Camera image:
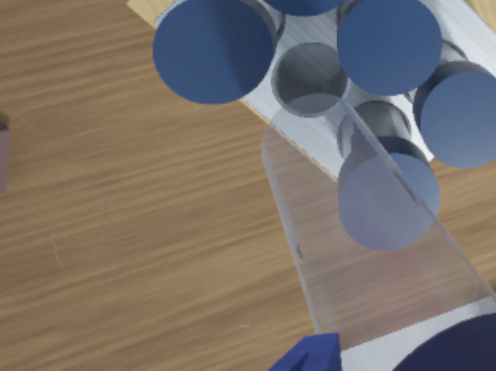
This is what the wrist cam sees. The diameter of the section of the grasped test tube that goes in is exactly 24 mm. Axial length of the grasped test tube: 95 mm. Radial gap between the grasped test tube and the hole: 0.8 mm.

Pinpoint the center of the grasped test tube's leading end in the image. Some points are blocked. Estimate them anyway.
(312, 139)
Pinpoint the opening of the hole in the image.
(311, 80)
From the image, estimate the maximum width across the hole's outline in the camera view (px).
73 px
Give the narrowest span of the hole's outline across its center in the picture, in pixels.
69 px
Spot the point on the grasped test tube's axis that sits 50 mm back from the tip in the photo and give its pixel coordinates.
(378, 265)
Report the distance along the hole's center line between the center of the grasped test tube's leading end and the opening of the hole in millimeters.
Unclear when looking along the axis: about 63 to 85 mm. A side view would help.
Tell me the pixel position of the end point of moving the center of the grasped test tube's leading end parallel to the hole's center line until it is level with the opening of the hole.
(317, 71)
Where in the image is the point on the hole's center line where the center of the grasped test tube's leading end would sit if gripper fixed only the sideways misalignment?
(304, 152)
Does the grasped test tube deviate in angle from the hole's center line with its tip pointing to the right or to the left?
Left
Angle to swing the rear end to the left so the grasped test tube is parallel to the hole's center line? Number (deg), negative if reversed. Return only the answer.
13.4
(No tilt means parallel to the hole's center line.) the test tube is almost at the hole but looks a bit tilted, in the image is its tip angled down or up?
its tip is angled up.
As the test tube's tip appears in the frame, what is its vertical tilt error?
Tip tilted up
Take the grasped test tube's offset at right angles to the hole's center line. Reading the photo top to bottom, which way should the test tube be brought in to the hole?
Toward the bottom
